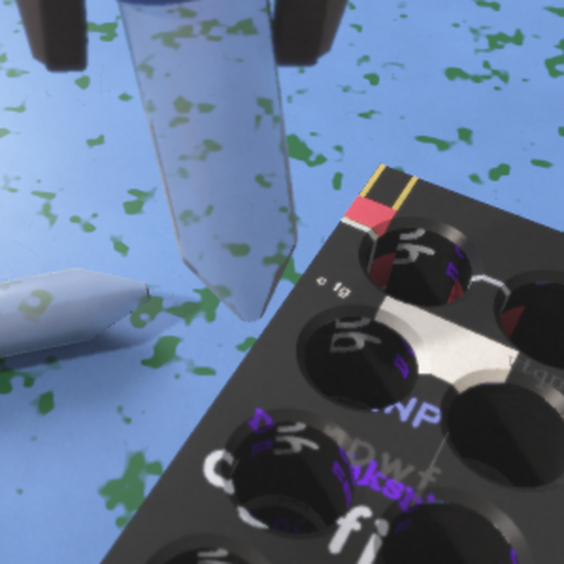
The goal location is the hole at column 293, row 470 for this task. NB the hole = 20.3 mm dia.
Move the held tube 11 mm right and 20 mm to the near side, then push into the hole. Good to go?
Not yet. Tilt the held tube's upper end 11° right and 3° to the near side, pivoting on its tip. Then make that move, and push it straight in.
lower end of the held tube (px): [250, 311]
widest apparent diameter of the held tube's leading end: 28 px
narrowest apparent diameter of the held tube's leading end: 20 px
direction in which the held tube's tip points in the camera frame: [0.22, 0.72, 0.66]
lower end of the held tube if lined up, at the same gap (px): [302, 423]
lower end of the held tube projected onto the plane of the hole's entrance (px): [245, 362]
